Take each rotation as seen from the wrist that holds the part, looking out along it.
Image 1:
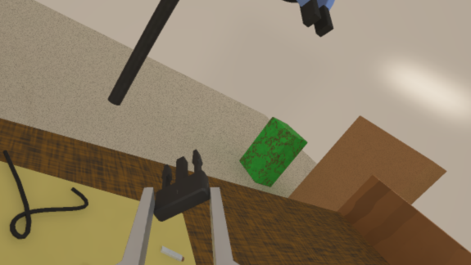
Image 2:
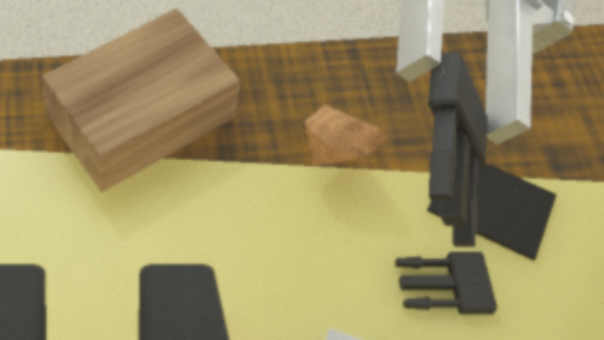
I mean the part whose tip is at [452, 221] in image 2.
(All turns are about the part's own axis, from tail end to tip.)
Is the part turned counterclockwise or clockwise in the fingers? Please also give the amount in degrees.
counterclockwise, 29.1 deg
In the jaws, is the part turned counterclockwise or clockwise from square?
counterclockwise
